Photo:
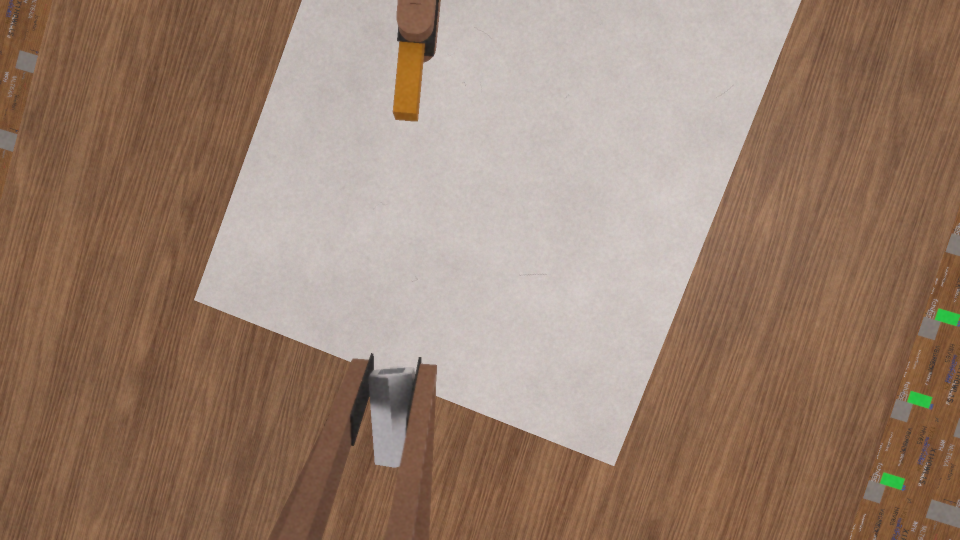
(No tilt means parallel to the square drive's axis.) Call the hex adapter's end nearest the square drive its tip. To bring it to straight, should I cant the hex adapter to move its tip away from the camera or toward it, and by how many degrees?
Tip away from the camera, 5°

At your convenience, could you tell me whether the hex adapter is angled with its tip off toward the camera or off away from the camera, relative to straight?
Toward

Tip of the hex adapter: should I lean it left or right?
Right.

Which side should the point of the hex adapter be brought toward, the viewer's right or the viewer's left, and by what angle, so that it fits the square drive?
The viewer's right, 9°

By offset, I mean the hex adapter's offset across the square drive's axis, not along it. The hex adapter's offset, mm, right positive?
2.5 mm
